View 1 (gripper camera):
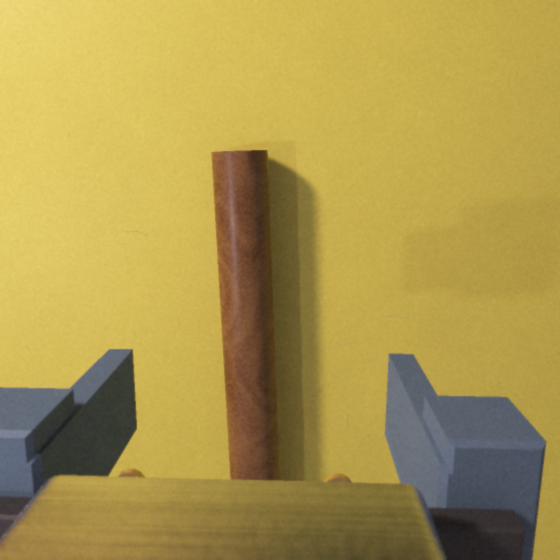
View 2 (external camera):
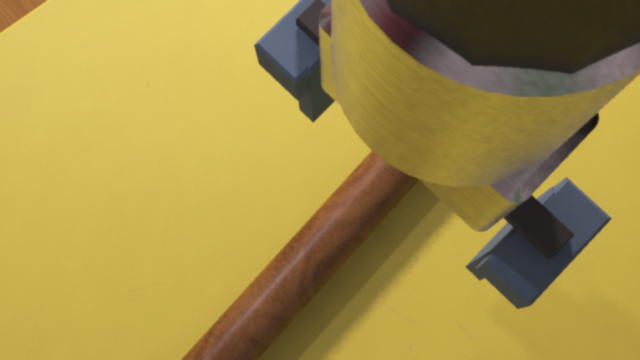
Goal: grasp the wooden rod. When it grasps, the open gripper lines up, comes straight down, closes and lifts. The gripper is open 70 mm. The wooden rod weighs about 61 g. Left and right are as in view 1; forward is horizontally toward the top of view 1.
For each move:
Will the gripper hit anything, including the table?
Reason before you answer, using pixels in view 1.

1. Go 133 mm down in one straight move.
Path of the gripper's tip: (260, 389) to (277, 284)
Height above the table: 122 mm to -11 mm
After 123 mm, a finger hits the table at (359, 269).
Answer: Yes
